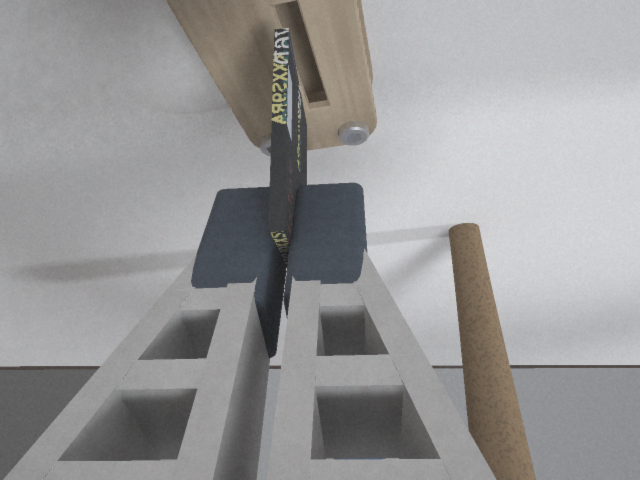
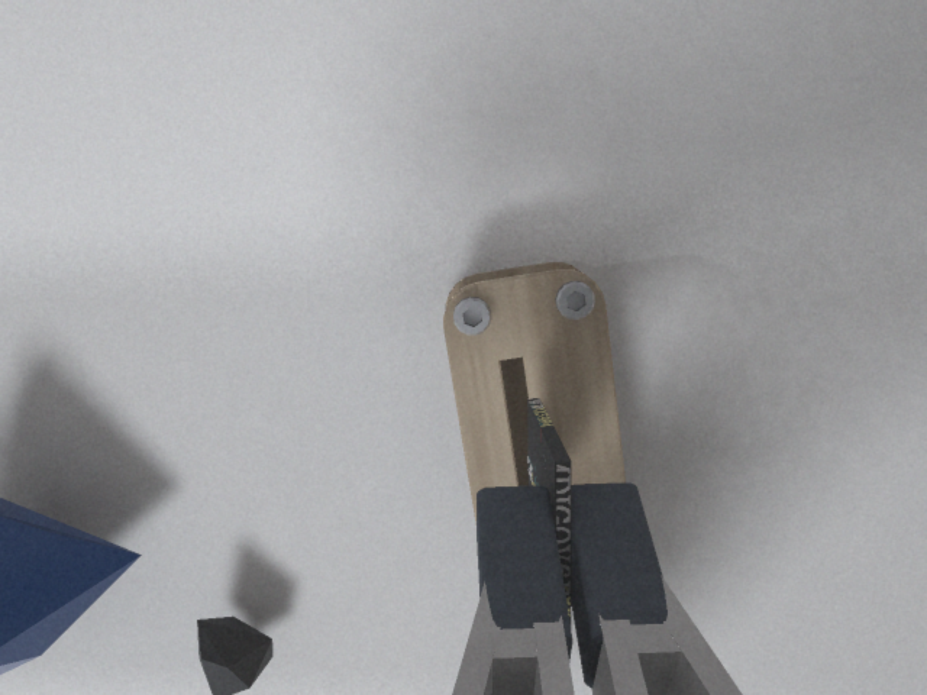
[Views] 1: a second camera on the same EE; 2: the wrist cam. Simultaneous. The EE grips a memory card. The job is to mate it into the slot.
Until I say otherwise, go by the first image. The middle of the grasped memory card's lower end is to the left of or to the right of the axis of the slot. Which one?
left
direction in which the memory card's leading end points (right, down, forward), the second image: [-0.02, -0.18, 0.98]
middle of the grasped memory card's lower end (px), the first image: (292, 82)
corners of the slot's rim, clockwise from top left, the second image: (500, 360), (523, 357), (542, 490), (519, 493)
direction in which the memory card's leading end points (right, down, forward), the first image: [-0.01, -0.93, 0.36]
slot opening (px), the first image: (304, 63)
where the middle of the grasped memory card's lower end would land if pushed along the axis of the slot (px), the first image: (292, 46)
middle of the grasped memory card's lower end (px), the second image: (534, 465)

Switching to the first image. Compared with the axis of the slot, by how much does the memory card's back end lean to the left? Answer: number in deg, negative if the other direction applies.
0.8

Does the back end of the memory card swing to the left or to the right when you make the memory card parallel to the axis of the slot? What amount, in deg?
right, 0.8 deg
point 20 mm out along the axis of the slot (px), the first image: (305, 155)
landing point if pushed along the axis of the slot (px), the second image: (529, 448)
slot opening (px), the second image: (521, 427)

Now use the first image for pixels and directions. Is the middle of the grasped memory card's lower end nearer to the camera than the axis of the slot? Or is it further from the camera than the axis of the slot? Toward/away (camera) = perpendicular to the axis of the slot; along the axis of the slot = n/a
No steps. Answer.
nearer

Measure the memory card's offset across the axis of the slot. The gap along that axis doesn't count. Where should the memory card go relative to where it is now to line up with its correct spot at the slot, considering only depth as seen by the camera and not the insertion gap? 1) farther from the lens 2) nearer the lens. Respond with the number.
1

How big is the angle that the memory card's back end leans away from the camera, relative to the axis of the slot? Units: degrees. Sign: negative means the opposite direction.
2.6

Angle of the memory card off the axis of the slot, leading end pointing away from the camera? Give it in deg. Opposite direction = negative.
-2.6
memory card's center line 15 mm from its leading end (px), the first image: (291, 159)

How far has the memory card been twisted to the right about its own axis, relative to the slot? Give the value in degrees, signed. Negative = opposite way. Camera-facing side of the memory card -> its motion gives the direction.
7.4

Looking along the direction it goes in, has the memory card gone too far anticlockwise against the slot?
No
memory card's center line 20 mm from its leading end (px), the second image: (550, 512)

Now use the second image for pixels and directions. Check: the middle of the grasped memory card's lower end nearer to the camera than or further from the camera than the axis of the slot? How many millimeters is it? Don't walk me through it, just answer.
further, 4 mm

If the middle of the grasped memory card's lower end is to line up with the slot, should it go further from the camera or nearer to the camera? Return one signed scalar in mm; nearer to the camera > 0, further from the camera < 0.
4
